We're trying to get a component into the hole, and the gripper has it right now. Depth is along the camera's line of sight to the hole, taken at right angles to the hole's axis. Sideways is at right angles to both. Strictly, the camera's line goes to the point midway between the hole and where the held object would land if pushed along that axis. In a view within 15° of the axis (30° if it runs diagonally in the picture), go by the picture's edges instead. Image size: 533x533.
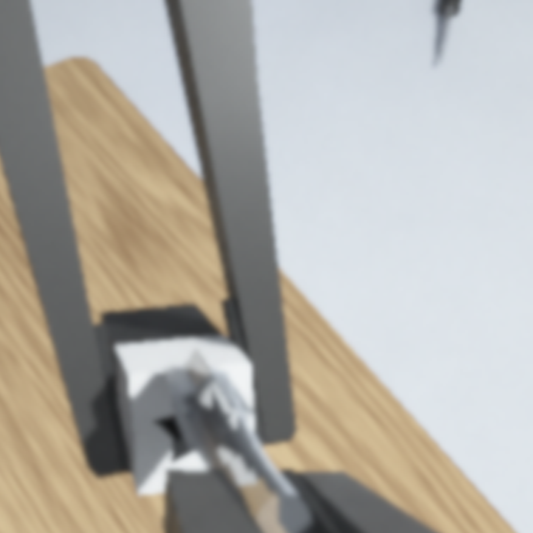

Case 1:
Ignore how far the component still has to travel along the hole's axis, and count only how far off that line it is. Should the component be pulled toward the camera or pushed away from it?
pushed
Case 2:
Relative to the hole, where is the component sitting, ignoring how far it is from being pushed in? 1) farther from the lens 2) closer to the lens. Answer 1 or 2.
2
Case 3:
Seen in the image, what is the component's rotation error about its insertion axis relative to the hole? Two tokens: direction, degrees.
clockwise 8.4
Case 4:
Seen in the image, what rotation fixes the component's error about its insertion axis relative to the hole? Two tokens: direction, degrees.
anticlockwise 8.4
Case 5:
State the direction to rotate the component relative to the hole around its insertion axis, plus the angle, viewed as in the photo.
counterclockwise, 8.4°
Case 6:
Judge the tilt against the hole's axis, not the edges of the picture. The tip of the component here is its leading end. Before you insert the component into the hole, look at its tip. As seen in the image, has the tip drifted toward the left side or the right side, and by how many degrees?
The right side, 2.1 degrees
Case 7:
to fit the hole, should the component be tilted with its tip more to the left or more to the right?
left
